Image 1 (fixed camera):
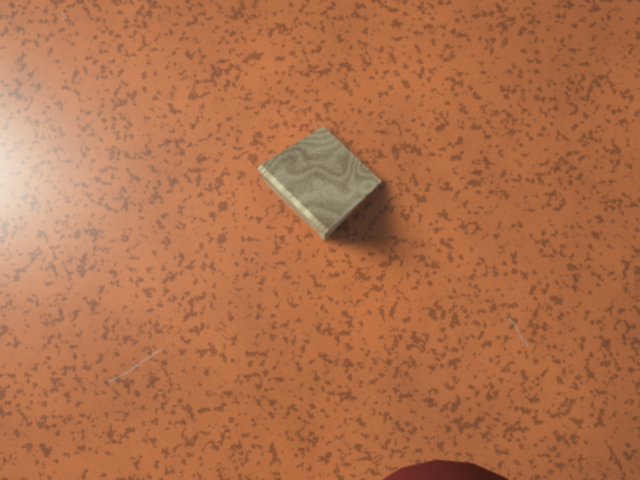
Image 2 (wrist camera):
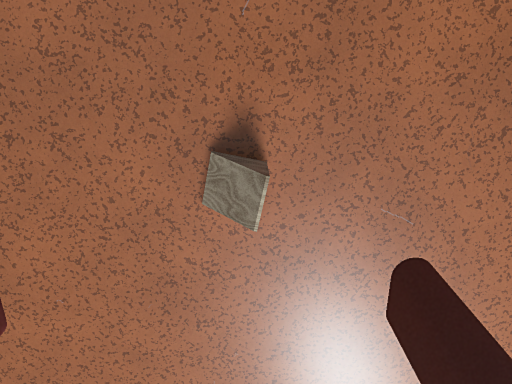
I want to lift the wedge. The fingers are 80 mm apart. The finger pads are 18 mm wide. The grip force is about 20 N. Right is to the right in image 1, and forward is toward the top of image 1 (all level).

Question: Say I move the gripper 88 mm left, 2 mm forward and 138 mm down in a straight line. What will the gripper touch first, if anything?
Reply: Nothing
